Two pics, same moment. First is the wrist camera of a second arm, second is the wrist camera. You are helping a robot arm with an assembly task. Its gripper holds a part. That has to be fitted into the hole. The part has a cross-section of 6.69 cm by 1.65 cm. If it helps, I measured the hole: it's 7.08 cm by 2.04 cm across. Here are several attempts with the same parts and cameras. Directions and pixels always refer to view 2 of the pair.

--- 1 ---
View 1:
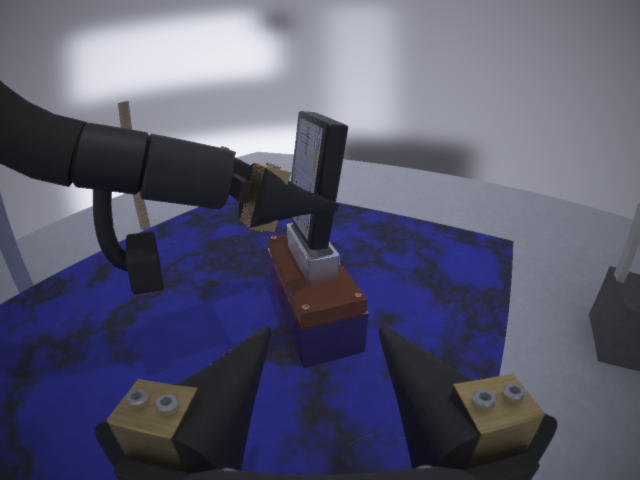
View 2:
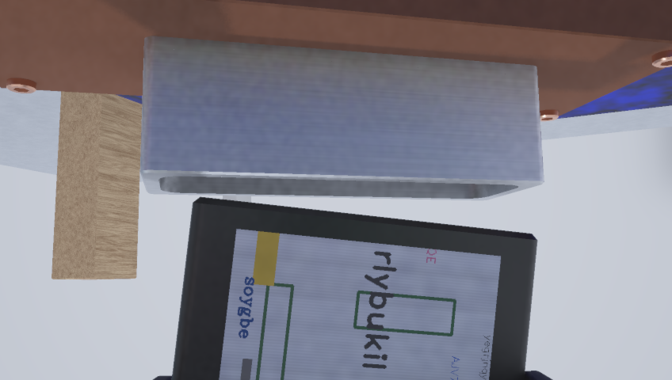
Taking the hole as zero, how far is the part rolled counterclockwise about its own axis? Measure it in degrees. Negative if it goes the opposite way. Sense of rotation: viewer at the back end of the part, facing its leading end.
+3
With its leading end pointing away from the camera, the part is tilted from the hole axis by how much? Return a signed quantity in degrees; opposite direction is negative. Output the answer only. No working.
-6
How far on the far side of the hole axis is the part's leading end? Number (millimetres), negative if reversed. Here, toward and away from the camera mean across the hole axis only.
-1.2
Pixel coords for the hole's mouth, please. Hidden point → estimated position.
(342,188)
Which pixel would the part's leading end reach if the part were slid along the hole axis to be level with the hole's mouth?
(366,187)

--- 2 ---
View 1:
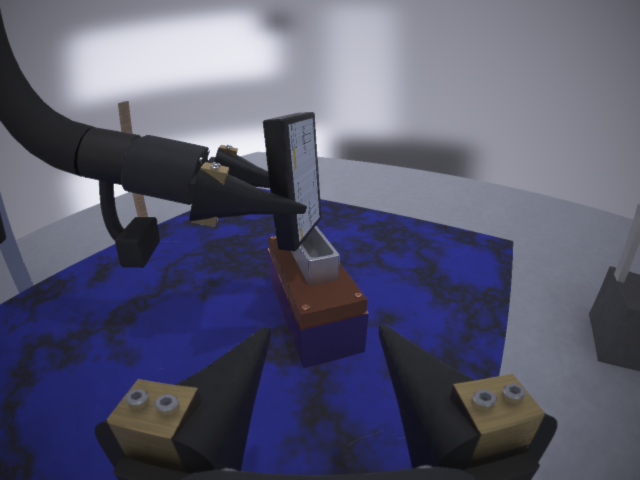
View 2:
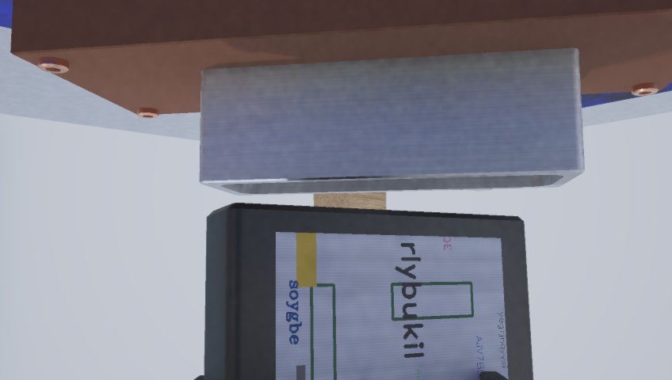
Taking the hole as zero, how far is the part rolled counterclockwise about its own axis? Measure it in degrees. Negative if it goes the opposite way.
-36
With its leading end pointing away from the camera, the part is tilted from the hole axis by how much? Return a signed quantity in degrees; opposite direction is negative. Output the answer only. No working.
+2
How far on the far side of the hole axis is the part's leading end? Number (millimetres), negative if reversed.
-7.8
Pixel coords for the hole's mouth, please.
(387,185)
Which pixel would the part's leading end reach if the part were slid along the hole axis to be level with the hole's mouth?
(375,181)

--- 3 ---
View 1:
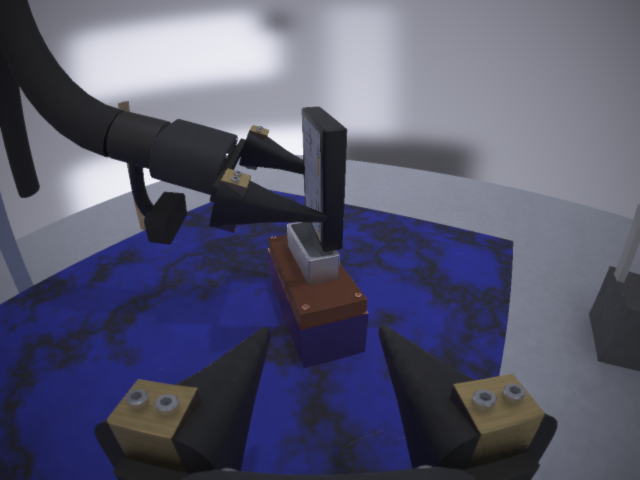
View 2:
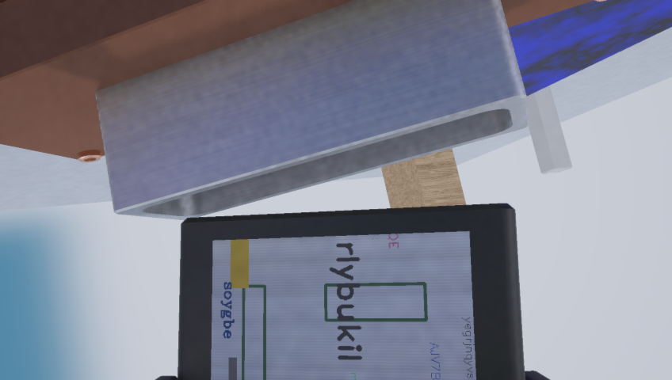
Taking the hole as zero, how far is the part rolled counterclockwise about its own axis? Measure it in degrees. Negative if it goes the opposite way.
-3
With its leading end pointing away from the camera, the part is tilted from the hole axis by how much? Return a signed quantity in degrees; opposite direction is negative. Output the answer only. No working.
-1
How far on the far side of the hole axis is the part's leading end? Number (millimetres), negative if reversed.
+10.7
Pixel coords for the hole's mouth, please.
(323,170)
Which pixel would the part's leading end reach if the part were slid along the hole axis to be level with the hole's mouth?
(336,177)

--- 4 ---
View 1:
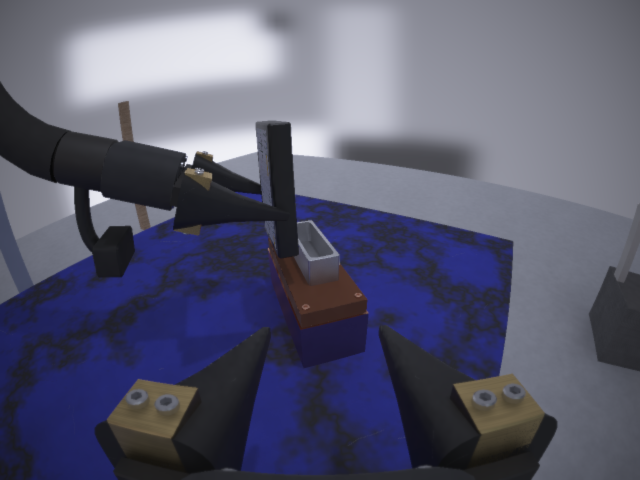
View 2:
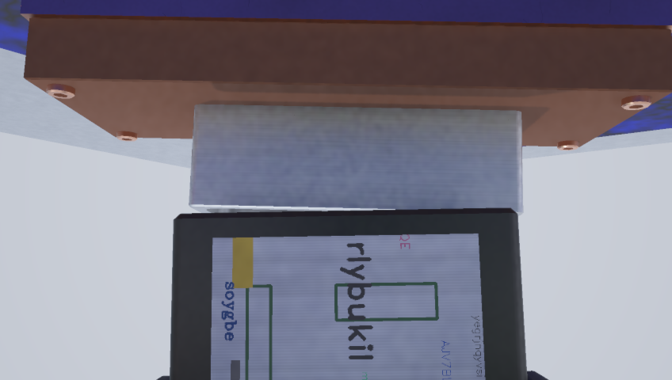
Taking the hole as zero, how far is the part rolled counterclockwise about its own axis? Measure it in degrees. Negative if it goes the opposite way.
+1
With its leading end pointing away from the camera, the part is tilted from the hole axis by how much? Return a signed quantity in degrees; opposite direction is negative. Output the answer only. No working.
0
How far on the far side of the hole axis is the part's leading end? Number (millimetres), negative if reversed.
-27.3
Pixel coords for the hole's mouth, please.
(354,216)
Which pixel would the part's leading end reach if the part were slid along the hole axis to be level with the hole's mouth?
(345,201)

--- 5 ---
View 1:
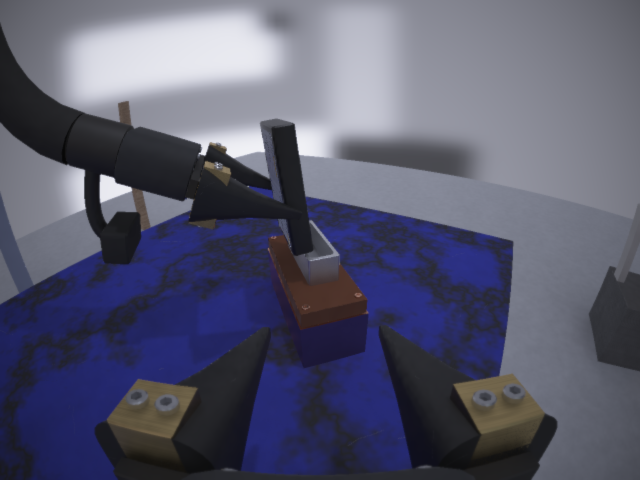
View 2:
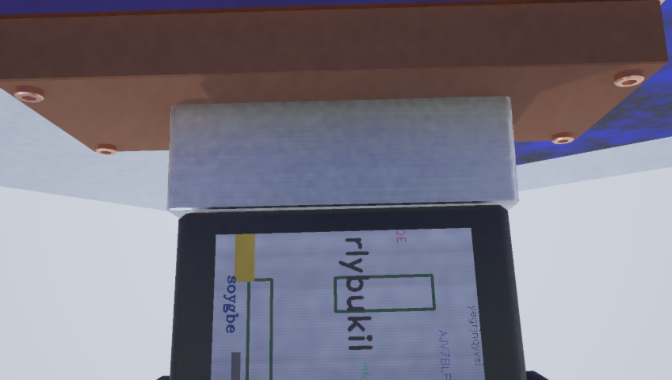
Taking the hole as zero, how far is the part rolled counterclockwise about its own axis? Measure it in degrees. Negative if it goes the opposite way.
-1
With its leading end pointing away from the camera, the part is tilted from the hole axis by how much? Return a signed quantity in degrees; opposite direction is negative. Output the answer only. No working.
+6
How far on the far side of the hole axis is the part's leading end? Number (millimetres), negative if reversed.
-14.1
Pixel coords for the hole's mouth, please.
(342,216)
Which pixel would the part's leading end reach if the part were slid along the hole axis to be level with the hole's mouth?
(342,205)
